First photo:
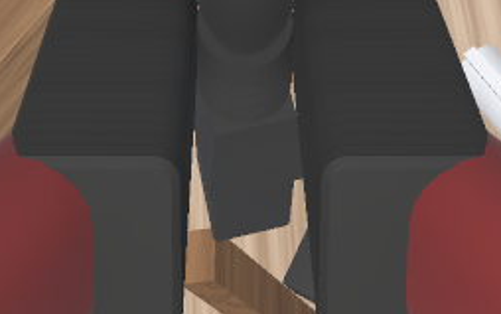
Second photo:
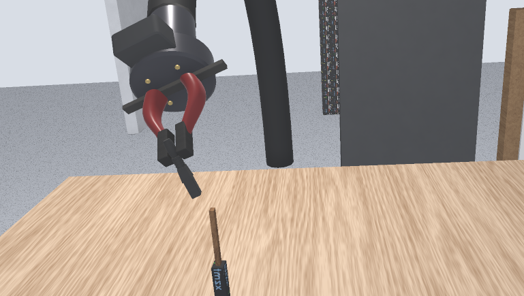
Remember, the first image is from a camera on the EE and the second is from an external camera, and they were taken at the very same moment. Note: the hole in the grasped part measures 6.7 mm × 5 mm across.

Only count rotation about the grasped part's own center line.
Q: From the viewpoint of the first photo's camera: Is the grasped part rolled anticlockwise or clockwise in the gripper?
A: anticlockwise
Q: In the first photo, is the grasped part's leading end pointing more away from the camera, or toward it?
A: away
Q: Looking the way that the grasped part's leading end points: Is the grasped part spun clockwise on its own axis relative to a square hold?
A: no
